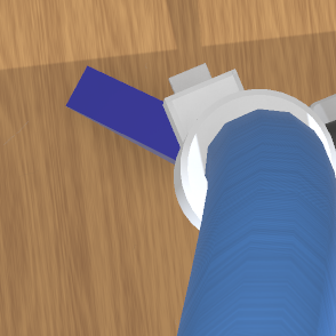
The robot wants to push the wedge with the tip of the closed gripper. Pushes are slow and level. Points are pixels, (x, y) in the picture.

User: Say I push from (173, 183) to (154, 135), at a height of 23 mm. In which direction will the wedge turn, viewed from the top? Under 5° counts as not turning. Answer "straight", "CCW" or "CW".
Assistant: CCW
